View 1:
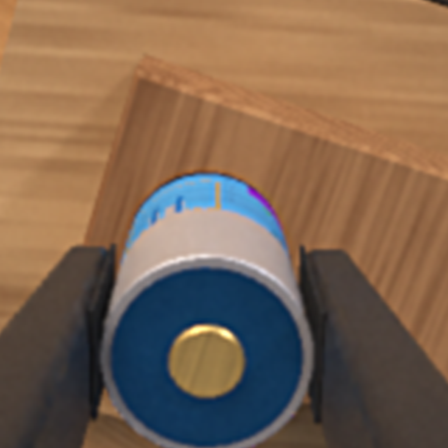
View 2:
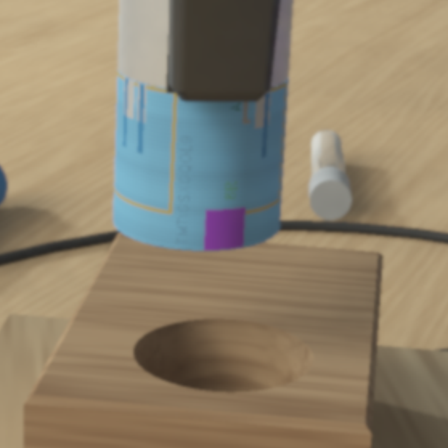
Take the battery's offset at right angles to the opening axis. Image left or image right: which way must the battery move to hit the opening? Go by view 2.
Image right

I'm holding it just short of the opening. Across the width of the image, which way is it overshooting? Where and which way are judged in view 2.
To the left.

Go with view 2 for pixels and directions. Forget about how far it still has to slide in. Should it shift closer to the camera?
No
